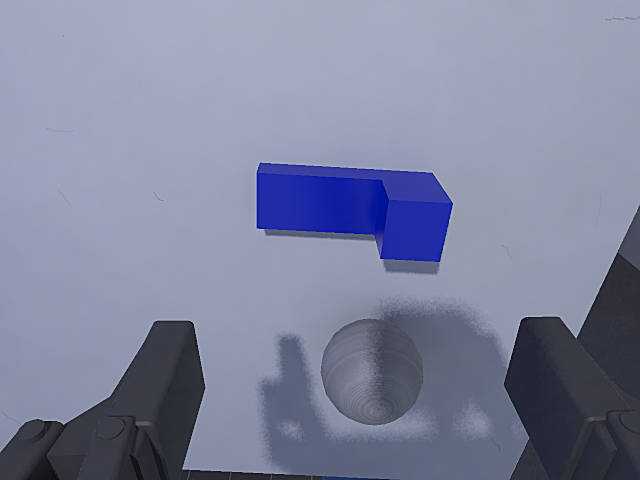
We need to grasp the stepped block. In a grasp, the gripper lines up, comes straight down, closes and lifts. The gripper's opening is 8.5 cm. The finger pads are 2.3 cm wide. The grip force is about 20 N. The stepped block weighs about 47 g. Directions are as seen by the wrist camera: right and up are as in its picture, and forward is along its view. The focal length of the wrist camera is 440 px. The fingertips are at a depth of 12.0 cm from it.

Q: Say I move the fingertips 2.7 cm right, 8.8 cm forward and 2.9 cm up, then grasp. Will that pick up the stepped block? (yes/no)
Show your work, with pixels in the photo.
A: Open fingertips: (307, 245) and (487, 244)
Their height above the table: 2.3 cm
Way in: clear.
The fingers overlap it by 1.4 cm from their tips.
Width at the pads: 2.7 cm
Once gripped, the pads press on it head-on.
Weight: about 47 g
Center of mass: (366, 206), 2.2 cm horizontally from the middle of where it's gripped
The pads can hold that.
Answer: yes
